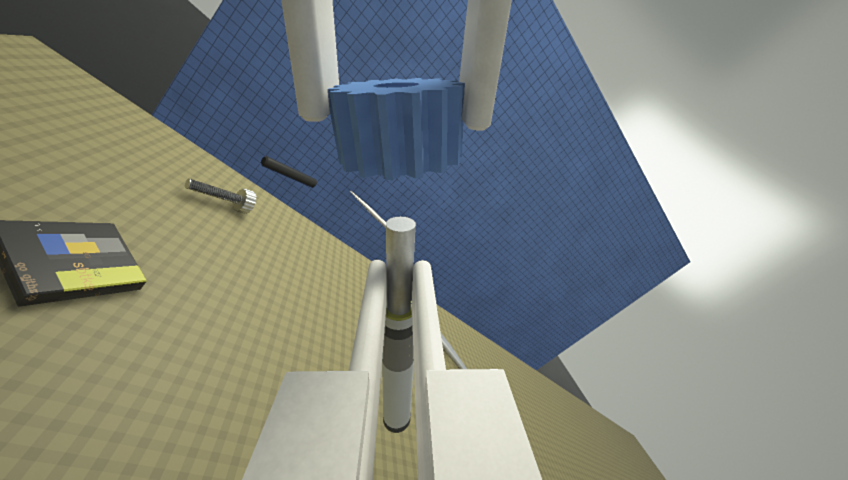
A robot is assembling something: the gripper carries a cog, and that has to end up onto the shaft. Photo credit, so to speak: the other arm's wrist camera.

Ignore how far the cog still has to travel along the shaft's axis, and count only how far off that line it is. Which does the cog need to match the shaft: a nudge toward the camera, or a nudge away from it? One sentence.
It needs a nudge away from the camera.
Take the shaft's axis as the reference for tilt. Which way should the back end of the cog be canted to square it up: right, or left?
It should be canted right.
